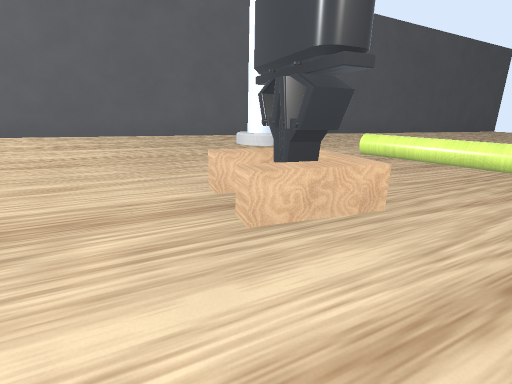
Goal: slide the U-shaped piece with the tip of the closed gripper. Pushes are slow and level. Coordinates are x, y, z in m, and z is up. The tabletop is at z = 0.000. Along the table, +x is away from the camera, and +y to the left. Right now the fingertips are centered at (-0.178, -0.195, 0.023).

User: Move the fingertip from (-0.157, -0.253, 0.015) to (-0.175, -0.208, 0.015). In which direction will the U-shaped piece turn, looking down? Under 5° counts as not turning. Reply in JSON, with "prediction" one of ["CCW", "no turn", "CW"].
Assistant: {"prediction": "no turn"}
